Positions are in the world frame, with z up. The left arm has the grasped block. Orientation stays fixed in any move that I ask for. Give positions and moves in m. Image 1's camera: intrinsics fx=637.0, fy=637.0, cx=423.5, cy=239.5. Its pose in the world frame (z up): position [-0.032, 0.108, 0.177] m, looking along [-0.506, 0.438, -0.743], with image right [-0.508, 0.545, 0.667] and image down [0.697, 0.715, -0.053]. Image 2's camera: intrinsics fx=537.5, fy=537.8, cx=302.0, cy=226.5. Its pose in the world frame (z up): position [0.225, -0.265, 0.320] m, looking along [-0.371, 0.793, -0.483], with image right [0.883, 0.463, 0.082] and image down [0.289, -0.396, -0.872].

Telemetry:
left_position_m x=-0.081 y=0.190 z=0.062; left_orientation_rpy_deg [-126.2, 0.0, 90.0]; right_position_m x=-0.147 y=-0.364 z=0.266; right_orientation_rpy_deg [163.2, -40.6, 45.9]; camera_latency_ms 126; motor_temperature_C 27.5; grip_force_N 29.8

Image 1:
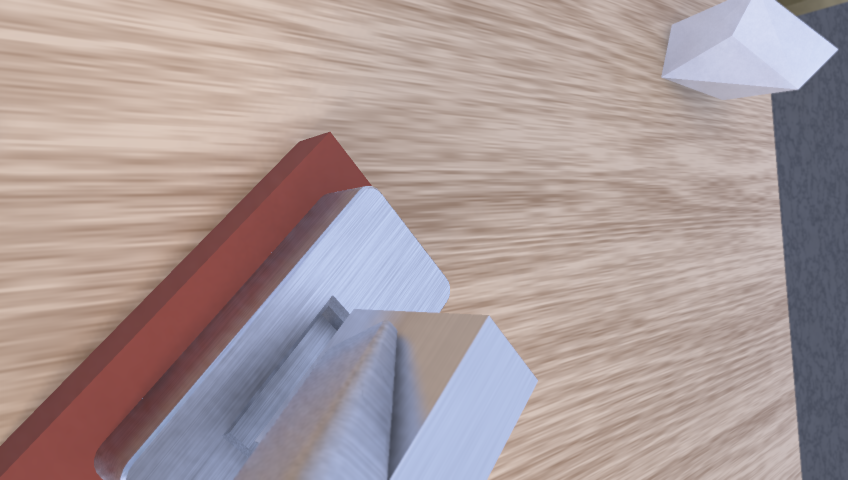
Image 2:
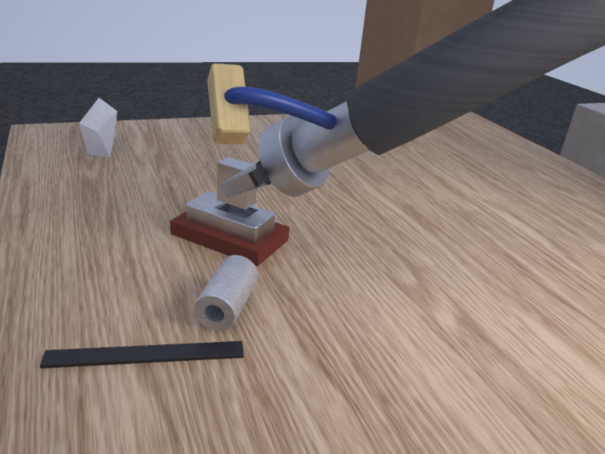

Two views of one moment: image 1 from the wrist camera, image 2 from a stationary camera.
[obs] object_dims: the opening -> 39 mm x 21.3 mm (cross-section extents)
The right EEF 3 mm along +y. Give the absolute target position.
x=-0.147 y=-0.361 z=0.266
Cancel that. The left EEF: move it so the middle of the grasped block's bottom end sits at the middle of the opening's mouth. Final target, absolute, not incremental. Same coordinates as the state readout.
x=-0.081 y=0.190 z=0.053
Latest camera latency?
126 ms
